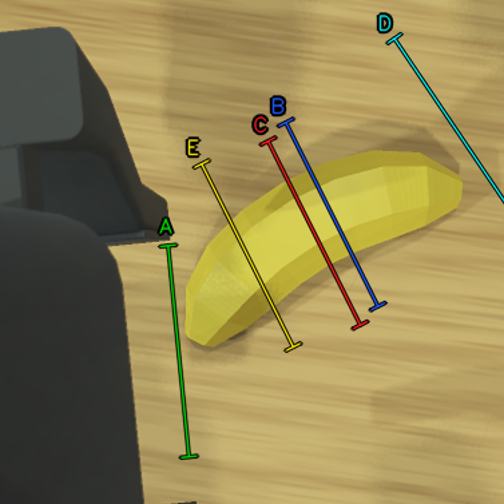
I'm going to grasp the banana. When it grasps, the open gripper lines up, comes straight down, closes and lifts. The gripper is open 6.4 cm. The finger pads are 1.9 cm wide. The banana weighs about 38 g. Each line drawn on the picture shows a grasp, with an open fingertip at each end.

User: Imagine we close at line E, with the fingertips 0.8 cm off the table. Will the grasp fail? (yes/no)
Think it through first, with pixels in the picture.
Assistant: Open fingertips: [201, 163] and [293, 347]
Way in: clear.
The fingers overlap it by 1.7 cm from their tips.
Width at the pads: 3.1 cm
Once gripped, the pads press on it head-on.
Weight: about 38 g
Center of mass: [310, 233], 2.0 cm horizontally from the middle of where it's gripped
The pads can hold that.
Answer: no
